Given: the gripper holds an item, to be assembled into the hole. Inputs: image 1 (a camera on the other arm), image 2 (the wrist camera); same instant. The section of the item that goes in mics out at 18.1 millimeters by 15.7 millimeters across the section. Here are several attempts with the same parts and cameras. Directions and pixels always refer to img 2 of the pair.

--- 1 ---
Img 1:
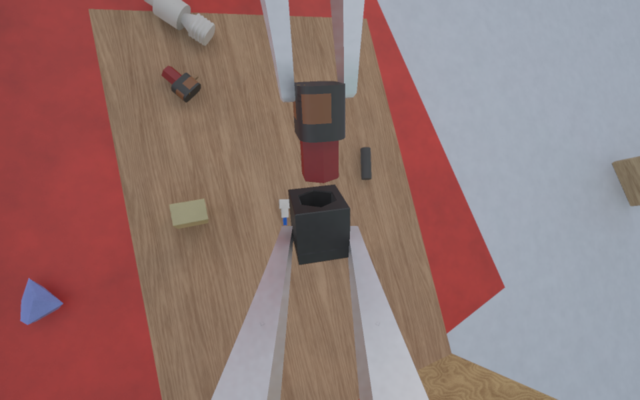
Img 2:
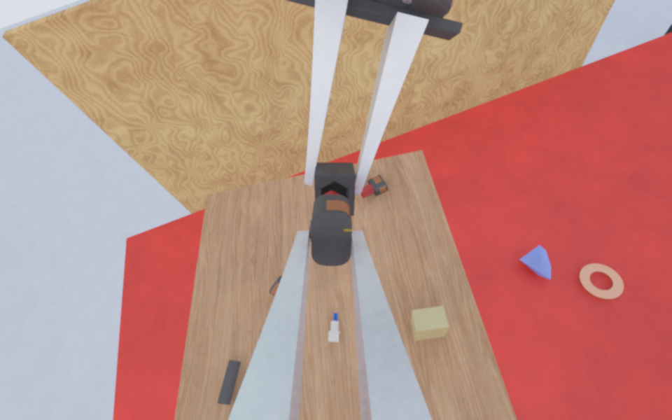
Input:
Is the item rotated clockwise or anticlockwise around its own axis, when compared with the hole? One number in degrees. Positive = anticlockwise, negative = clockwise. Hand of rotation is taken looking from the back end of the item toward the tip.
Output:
-0.6
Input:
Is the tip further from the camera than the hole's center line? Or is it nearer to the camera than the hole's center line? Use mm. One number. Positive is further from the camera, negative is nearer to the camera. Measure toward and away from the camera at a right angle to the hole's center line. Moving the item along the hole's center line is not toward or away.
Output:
+0.7

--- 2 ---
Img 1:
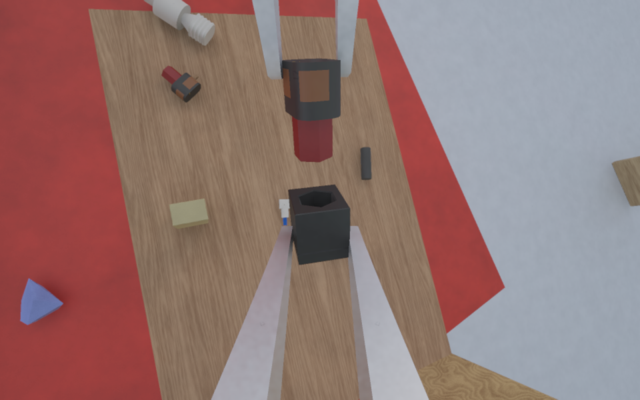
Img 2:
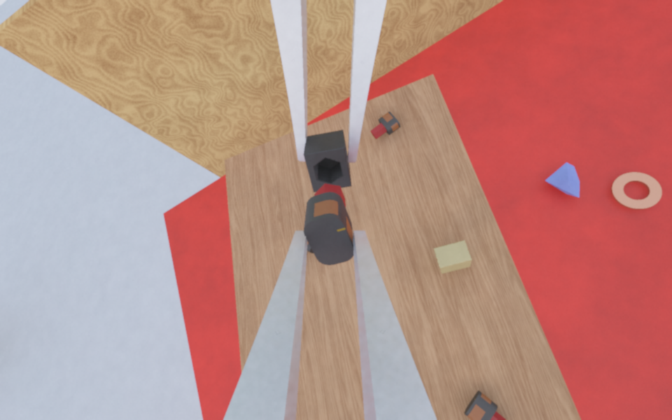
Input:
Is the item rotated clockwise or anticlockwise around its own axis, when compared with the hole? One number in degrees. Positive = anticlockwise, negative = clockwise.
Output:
+8.2
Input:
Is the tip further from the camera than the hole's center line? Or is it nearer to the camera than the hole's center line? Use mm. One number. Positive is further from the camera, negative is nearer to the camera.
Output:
+5.3

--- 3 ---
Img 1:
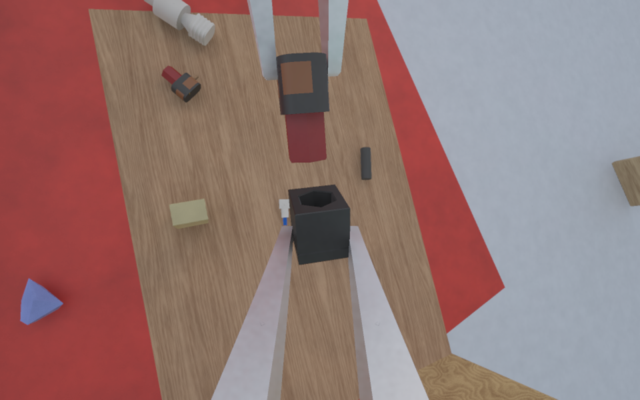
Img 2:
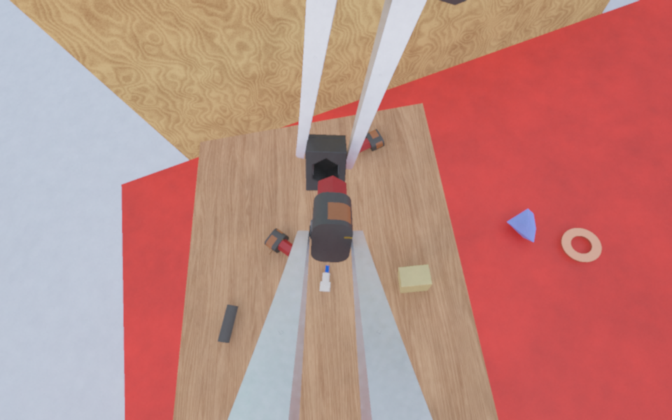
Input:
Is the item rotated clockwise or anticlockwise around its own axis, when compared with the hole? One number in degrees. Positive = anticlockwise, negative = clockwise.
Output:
-2.1
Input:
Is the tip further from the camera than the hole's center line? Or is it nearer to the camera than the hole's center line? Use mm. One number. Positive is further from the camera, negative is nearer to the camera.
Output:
-1.2

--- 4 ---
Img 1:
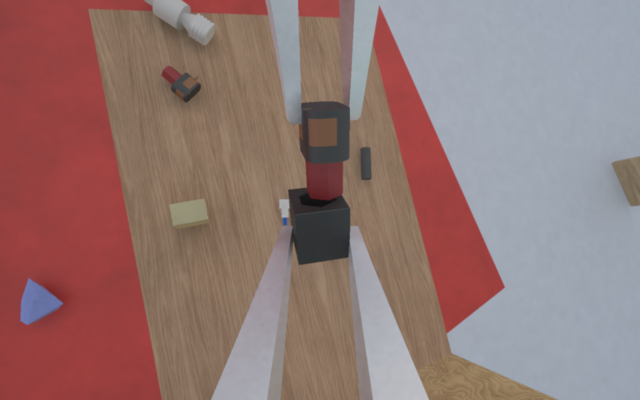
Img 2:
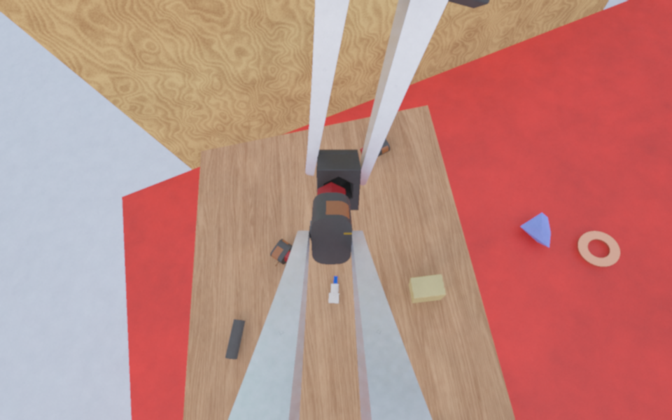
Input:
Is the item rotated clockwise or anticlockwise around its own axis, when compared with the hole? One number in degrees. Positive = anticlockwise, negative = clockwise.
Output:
+0.2
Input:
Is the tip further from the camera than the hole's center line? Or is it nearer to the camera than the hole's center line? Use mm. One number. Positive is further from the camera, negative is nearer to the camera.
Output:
+1.7
